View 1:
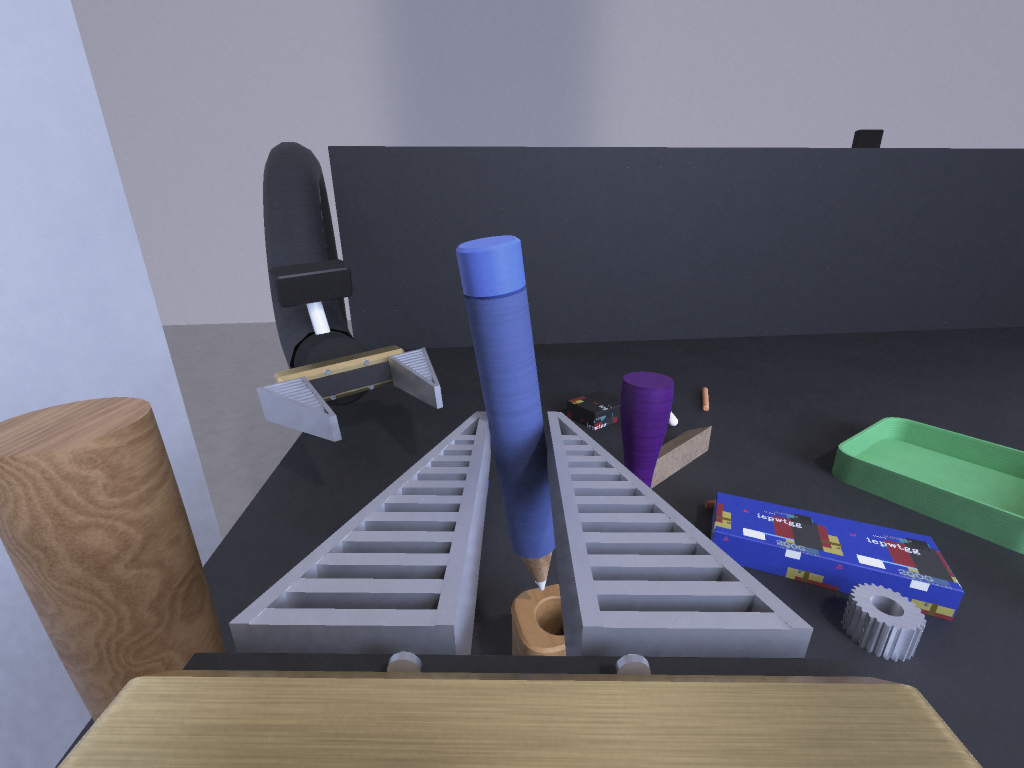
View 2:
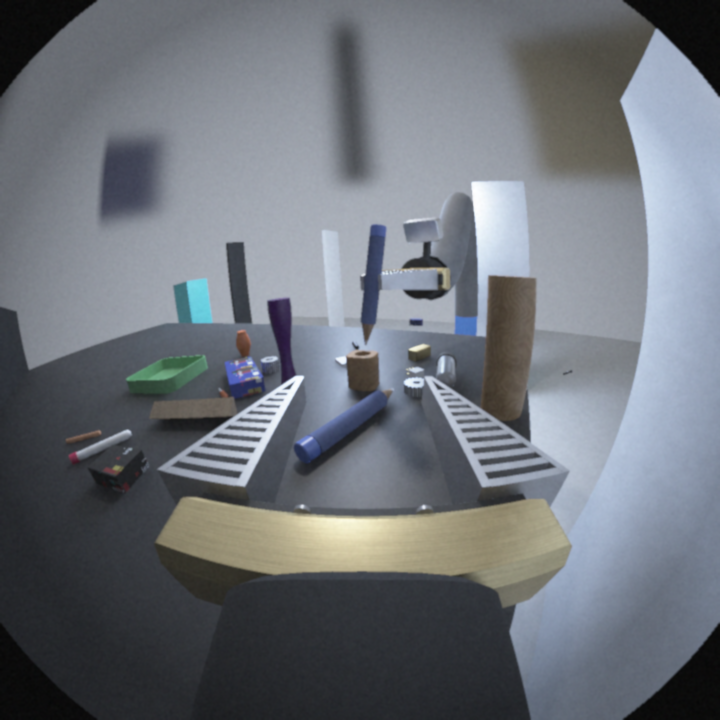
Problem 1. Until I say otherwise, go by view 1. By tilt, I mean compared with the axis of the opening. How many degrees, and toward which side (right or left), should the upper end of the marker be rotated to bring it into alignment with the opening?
7° to the right
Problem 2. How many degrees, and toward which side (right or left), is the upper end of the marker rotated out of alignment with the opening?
7° to the left
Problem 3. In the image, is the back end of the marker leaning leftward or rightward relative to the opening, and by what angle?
Leftward, 7°
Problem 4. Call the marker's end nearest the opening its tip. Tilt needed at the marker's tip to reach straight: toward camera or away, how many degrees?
Toward, 7°
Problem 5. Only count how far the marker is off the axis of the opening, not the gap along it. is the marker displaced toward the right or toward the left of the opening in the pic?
toward the left
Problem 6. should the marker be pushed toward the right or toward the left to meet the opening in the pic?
toward the right
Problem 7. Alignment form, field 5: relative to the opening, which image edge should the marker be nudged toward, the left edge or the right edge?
Right edge
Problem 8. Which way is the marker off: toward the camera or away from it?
Away from the camera, 2.0 mm.
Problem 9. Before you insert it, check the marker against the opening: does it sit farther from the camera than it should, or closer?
Farther
